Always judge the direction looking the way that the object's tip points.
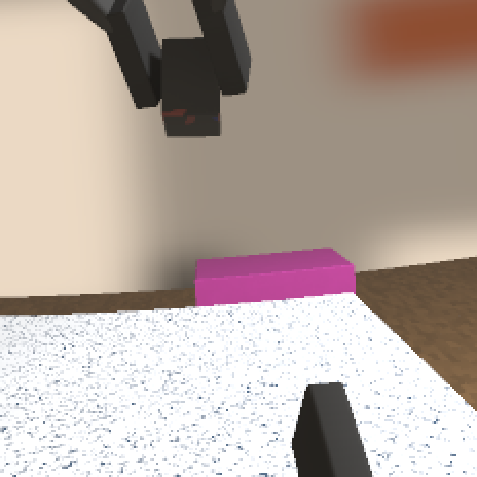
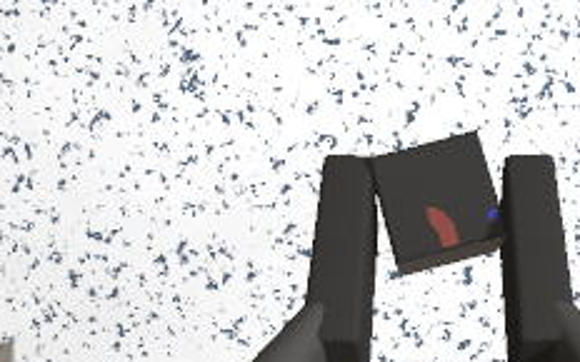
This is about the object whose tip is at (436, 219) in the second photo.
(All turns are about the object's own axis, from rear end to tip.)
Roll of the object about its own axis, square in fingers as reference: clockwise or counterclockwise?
Counterclockwise
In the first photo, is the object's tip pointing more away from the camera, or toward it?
Toward
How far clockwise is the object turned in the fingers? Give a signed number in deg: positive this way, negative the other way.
-15.2
